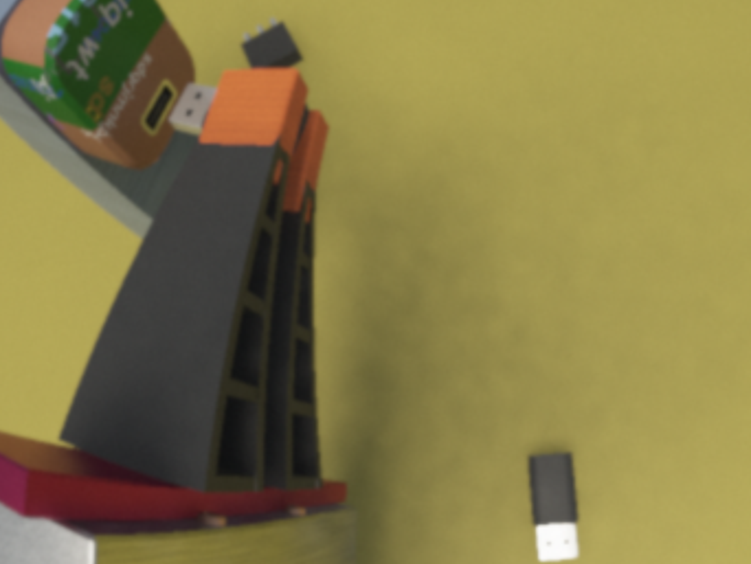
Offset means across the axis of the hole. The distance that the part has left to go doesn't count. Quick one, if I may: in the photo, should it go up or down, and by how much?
Down, 2 mm
